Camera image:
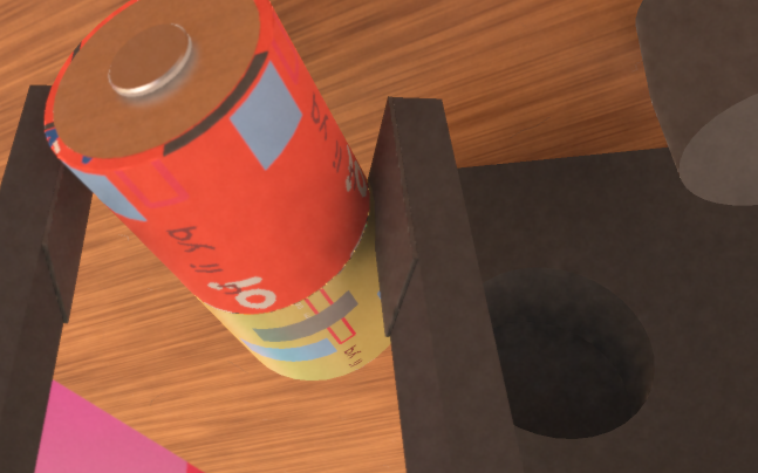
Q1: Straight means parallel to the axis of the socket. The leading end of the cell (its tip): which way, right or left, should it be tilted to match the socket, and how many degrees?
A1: Left, 14°
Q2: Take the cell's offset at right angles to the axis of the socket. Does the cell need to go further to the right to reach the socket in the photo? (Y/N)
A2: Y
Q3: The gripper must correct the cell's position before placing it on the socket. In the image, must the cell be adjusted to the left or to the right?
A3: To the right
